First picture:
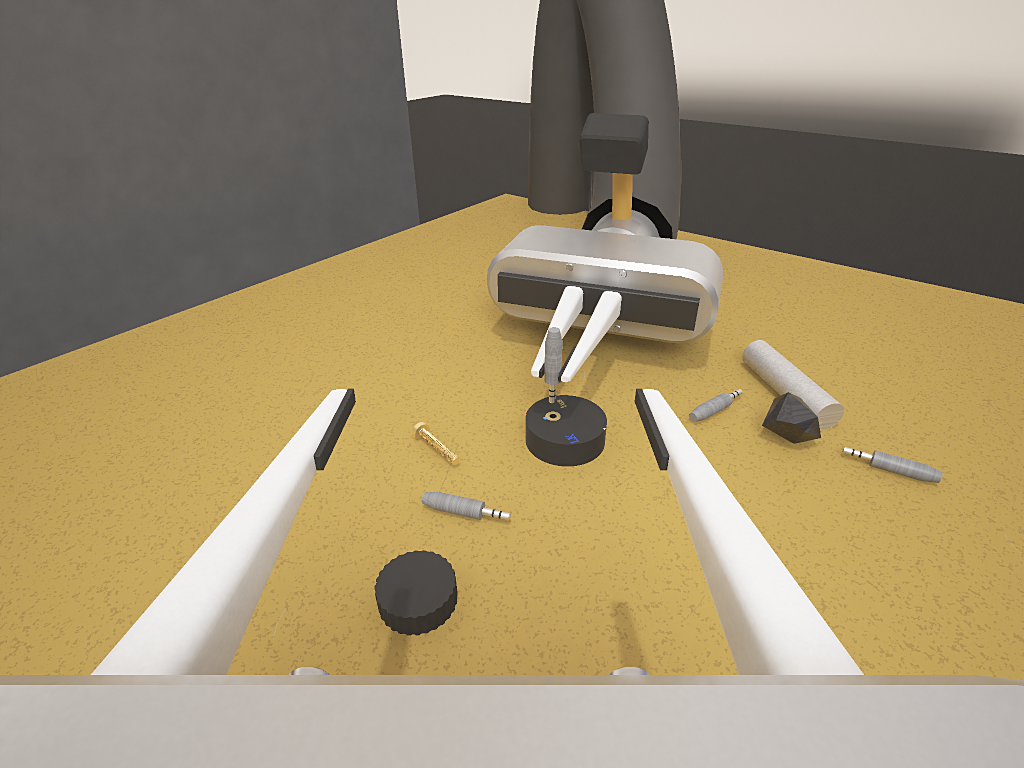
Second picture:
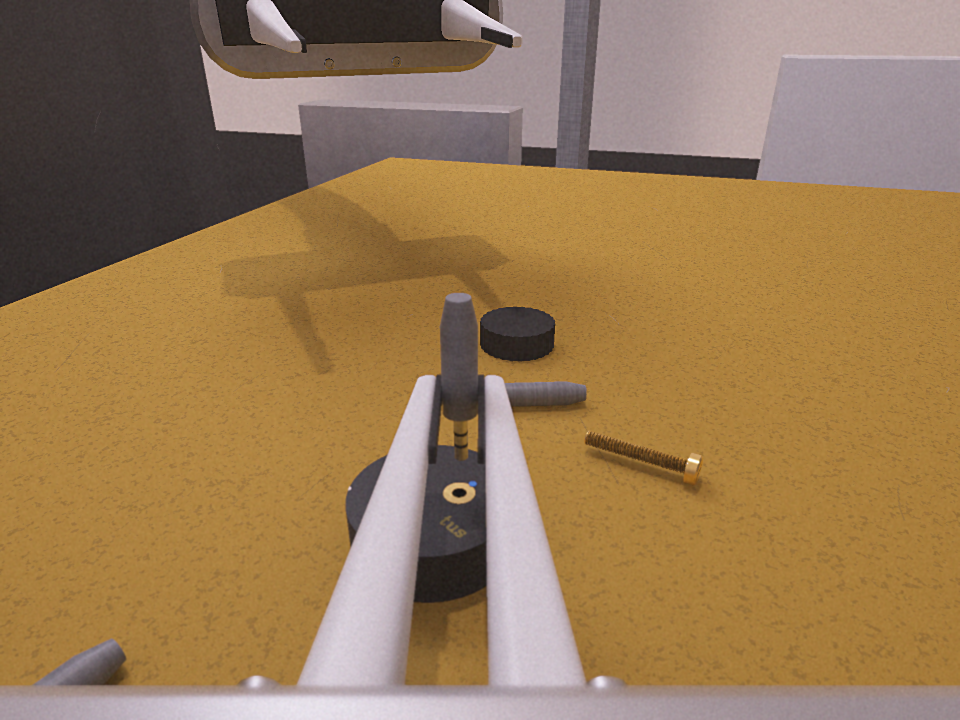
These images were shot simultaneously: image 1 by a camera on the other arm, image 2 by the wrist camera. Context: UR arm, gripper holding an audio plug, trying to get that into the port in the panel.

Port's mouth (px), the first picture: [553, 416]
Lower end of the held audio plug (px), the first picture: [551, 401]
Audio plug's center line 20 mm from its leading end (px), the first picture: [552, 370]
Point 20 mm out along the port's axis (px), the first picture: [554, 386]
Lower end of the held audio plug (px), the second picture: [461, 458]
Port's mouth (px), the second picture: [459, 492]
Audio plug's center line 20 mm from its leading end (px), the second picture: [460, 390]
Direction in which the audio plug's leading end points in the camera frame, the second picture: [0.00, 0.88, 0.47]
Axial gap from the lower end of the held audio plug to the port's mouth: 10 mm
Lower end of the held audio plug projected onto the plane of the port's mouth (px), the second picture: [461, 490]
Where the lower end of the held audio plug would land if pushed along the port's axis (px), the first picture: [551, 417]
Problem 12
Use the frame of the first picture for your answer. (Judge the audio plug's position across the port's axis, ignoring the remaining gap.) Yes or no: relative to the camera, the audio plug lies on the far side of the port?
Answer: No
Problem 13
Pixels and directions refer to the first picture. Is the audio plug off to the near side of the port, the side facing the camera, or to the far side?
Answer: near
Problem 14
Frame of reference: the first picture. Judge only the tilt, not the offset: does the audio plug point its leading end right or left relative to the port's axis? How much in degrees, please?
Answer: 0.0 deg
